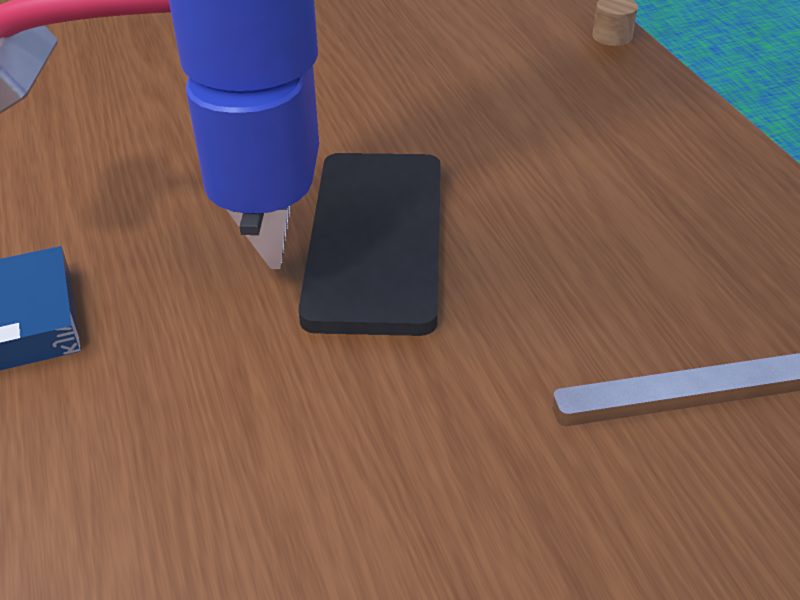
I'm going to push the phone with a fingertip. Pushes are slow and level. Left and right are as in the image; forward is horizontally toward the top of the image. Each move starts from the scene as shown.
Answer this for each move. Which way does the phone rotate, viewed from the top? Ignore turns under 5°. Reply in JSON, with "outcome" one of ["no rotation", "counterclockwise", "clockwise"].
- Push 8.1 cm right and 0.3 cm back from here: {"outcome": "counterclockwise"}
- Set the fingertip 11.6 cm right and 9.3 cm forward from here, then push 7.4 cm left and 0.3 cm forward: {"outcome": "counterclockwise"}
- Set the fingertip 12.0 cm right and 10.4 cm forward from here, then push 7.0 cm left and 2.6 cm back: {"outcome": "counterclockwise"}
